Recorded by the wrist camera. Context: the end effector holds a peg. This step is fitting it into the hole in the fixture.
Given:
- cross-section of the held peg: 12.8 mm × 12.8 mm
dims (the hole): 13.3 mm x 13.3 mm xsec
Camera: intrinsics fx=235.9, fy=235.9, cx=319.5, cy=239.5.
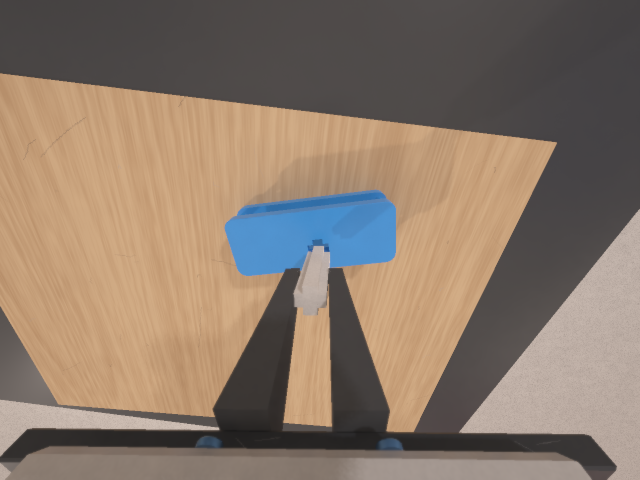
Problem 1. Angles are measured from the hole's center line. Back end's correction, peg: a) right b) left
a
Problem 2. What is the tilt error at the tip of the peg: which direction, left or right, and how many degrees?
Right, 3°
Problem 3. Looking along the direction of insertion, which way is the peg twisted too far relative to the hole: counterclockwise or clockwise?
clockwise
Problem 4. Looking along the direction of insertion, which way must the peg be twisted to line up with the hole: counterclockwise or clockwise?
counterclockwise
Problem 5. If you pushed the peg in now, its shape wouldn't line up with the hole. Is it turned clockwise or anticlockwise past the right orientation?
It's turned clockwise past it.
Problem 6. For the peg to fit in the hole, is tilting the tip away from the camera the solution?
No
